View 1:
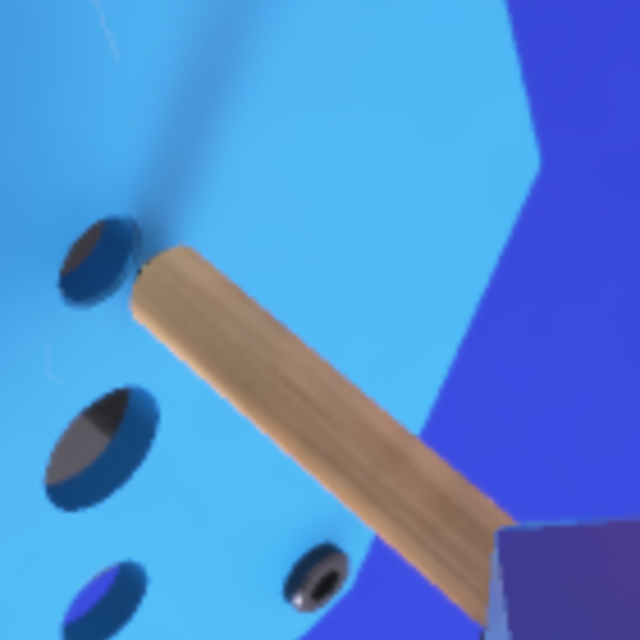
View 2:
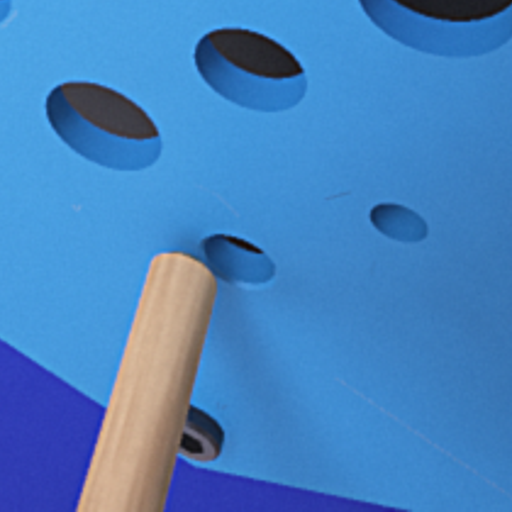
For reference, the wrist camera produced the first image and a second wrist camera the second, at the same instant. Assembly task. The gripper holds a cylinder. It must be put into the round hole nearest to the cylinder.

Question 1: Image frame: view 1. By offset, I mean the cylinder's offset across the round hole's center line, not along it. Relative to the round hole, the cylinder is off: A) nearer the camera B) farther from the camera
B

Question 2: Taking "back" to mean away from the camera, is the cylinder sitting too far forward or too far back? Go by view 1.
too far back

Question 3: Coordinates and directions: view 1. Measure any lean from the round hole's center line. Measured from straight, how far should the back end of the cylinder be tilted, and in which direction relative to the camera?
2°, away from the camera

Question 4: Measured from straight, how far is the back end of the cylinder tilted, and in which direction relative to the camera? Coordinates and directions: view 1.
2°, toward the camera

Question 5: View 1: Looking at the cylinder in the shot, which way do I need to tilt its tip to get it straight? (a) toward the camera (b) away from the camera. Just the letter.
a

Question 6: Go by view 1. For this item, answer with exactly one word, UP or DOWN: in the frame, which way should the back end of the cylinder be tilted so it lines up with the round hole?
UP

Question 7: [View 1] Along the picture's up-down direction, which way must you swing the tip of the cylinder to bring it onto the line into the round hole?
Downward
